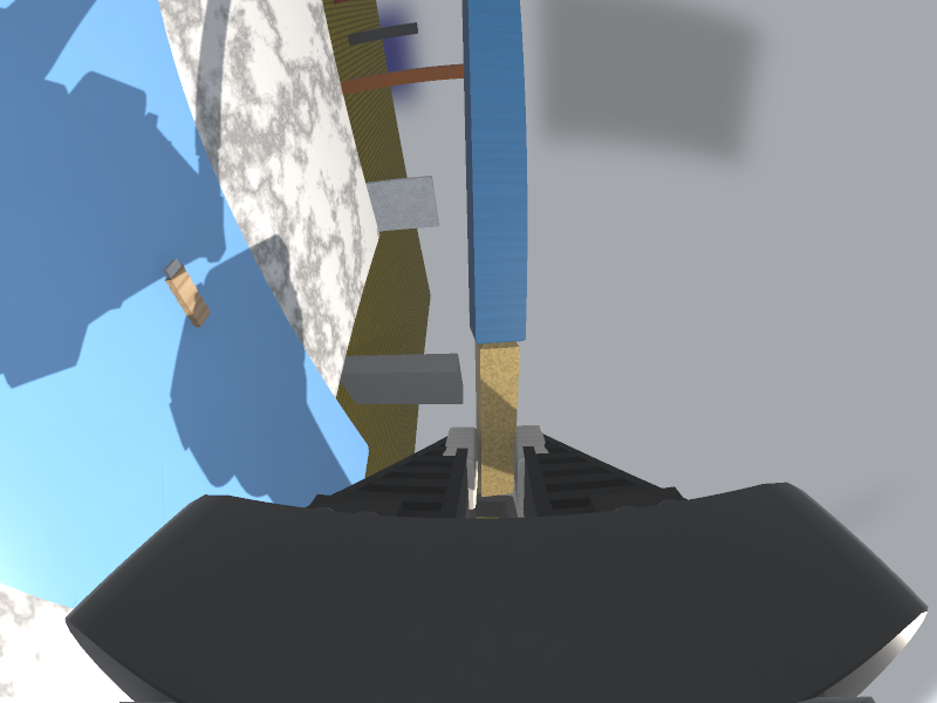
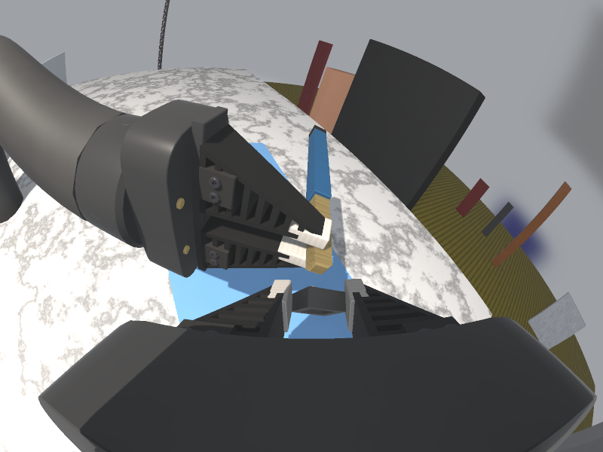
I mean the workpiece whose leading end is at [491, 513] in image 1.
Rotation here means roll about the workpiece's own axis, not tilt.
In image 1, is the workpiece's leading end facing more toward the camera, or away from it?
toward
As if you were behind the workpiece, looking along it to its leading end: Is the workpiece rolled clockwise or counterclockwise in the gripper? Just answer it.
clockwise
